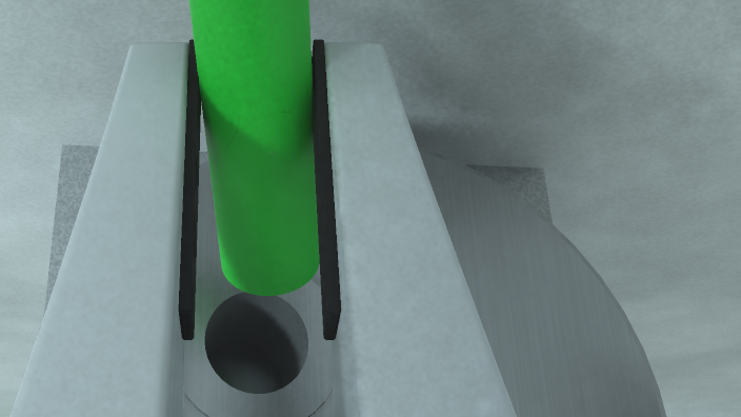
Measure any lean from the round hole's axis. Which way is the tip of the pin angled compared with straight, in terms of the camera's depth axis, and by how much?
Toward the camera, 21°
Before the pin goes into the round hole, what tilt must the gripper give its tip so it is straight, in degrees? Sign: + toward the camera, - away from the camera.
-21°
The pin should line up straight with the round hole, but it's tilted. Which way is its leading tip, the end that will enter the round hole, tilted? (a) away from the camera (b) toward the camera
b
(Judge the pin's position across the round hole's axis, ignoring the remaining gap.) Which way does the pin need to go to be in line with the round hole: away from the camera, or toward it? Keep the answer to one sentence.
It needs to go toward the camera.
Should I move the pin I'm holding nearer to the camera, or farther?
I should move it nearer.
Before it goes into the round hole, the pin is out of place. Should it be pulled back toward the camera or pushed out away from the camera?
Pulled back
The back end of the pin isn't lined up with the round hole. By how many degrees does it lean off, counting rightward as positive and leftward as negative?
-17°
